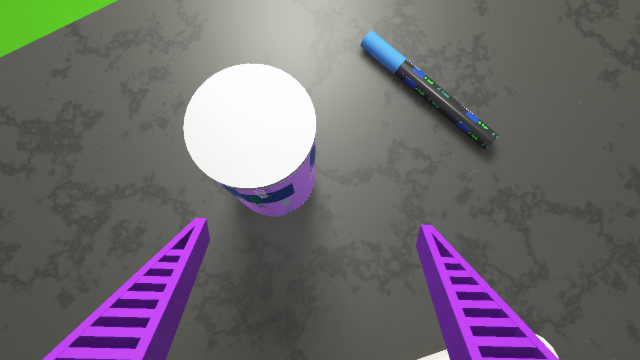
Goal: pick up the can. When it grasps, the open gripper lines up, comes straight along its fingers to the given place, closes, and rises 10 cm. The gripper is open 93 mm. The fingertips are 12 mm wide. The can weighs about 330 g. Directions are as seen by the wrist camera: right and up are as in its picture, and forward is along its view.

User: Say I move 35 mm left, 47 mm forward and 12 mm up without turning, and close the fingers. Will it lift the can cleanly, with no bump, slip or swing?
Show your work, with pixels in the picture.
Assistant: Open fingertips: (172, 196) and (334, 201)
Their height above the table: 88 mm
Way in: clear.
The fingers overlap it by 6 mm from their tips.
They meet a corner or a slope.
That's too steep for friction to hold.
Answer: No
